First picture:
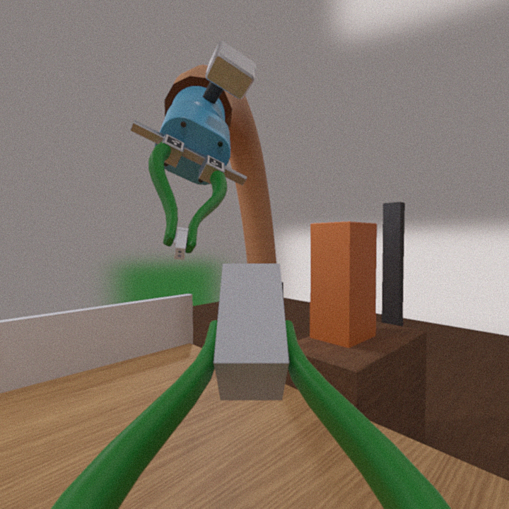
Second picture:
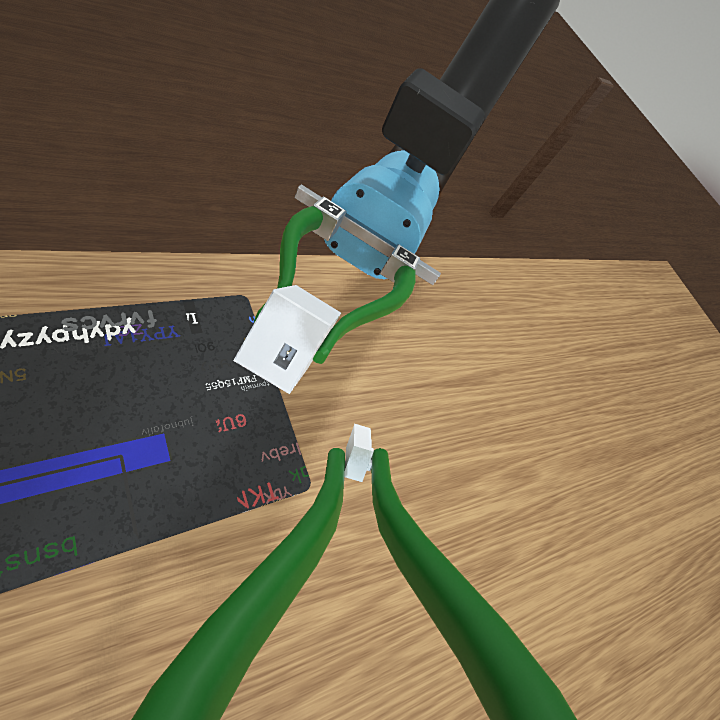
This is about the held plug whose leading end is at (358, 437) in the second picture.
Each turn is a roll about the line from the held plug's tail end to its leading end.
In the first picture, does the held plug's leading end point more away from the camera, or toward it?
toward

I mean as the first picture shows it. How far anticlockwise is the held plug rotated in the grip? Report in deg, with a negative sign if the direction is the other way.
+18

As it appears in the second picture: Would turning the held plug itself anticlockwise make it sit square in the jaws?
yes
